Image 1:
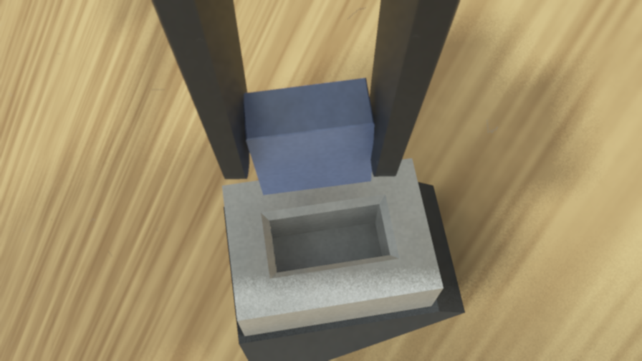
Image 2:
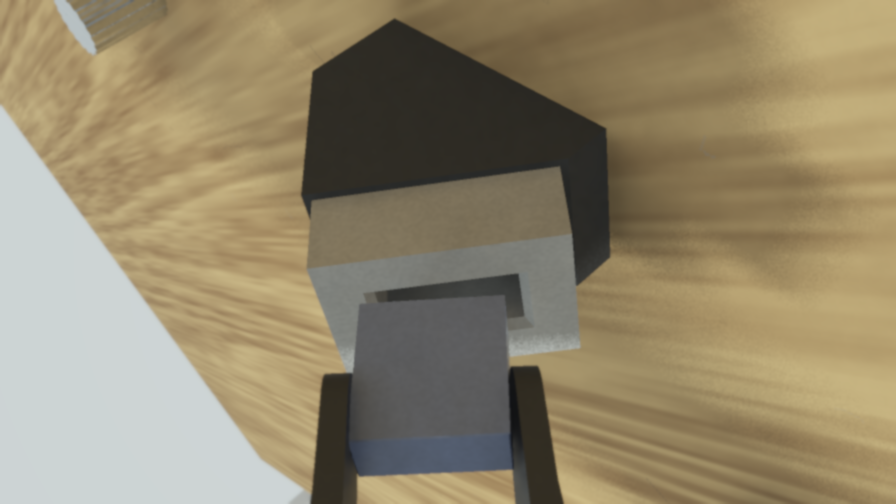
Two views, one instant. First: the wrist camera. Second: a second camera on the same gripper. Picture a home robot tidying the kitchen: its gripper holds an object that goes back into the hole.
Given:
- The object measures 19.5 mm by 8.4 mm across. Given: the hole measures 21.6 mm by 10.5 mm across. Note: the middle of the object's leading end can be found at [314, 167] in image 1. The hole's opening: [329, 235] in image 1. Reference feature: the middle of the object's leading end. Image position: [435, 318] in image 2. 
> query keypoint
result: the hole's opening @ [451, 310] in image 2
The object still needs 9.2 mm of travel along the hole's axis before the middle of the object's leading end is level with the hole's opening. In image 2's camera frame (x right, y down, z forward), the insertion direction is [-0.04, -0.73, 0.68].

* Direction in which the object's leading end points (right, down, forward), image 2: [0.01, -0.73, 0.68]
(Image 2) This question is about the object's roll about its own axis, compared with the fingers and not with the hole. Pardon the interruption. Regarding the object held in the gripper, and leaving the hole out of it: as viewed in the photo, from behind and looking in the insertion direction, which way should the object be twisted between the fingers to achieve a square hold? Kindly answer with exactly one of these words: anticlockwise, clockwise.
clockwise
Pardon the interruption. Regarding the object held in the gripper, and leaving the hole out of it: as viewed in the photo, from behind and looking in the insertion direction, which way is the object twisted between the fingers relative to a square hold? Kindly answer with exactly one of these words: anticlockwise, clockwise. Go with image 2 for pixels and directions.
anticlockwise
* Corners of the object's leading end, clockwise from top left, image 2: [359, 302], [504, 293], [508, 333], [369, 341]
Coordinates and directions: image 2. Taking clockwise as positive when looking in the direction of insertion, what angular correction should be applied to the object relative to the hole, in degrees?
-2°
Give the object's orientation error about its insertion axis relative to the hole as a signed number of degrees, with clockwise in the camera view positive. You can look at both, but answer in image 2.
2°
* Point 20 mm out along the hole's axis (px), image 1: [331, 194]
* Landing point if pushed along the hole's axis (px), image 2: [433, 267]
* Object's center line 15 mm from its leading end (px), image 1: [309, 128]
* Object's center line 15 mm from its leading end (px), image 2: [432, 410]
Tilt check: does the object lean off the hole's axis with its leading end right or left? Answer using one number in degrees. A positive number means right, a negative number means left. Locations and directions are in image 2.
3
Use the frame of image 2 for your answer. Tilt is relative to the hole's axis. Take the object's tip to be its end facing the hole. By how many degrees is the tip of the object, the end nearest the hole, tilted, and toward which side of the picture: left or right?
3° to the right
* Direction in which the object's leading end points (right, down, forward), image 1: [0.04, 0.41, 0.91]
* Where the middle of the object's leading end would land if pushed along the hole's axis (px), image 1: [314, 187]
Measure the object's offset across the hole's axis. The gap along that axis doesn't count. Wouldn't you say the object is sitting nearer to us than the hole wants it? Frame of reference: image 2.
Yes
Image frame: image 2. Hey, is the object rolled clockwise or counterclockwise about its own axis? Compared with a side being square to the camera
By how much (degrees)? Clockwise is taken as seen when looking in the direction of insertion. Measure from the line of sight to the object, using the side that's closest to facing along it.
8° counterclockwise
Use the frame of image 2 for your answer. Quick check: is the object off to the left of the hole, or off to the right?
It's off to the left.
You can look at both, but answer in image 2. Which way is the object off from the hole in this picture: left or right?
left
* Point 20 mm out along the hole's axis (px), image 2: [457, 424]
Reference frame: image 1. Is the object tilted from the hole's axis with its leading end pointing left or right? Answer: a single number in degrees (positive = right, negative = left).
3
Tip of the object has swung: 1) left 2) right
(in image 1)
2
